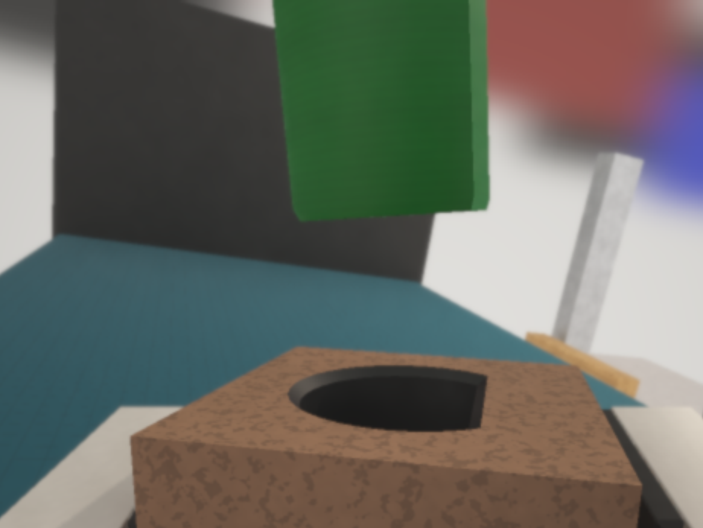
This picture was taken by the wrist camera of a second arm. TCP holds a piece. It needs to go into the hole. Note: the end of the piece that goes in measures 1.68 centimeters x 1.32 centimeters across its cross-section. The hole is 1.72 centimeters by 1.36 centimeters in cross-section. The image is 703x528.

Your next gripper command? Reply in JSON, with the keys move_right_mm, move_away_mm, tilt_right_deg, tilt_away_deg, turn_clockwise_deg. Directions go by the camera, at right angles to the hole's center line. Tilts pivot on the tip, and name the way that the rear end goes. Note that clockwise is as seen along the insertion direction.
{"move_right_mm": 0.1, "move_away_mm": 1.8, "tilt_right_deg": 5, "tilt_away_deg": 1, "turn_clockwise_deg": -2}

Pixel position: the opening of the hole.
[410, 392]

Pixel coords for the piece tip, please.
[415, 214]

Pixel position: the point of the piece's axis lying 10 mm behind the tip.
[407, 58]

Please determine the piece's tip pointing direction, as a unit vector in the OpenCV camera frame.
[0.06, 0.97, 0.25]

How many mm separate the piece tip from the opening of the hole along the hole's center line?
13.4 mm

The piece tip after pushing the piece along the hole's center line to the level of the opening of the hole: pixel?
[408, 398]
